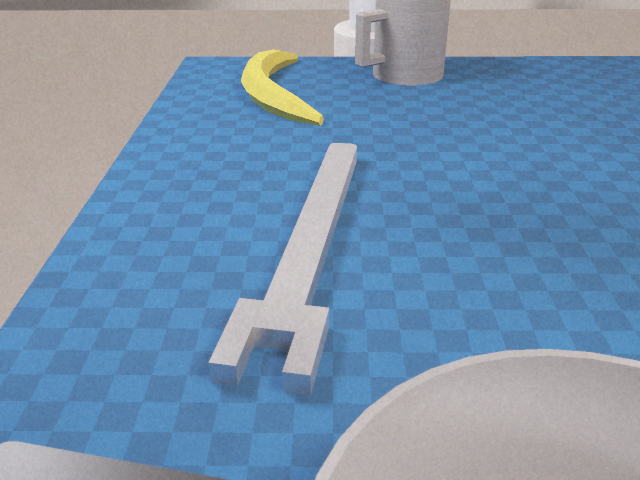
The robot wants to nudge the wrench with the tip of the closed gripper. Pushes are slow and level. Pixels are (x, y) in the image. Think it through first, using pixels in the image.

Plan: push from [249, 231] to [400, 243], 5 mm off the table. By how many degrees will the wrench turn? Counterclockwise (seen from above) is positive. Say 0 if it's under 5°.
Center of mass: [309, 244]
Looking along the push, its line passes 11 mm left of the center of mass.
Pushing on the left turns it clockwise.
Answer: -26
